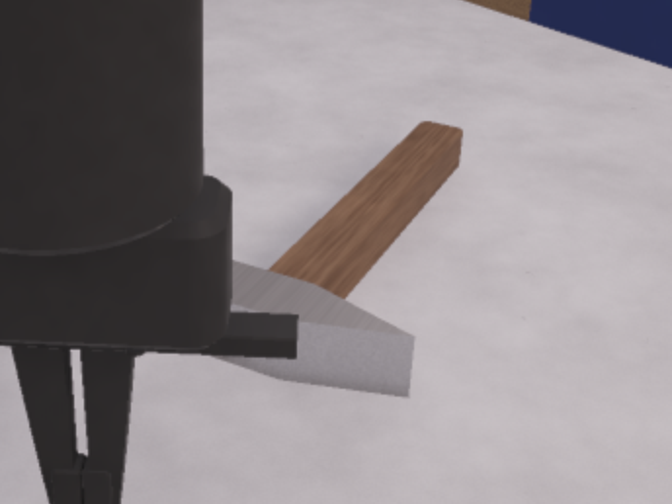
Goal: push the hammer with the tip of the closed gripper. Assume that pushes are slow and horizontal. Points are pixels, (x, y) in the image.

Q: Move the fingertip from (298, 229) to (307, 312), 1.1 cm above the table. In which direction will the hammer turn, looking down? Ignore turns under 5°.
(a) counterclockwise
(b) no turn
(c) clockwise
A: c
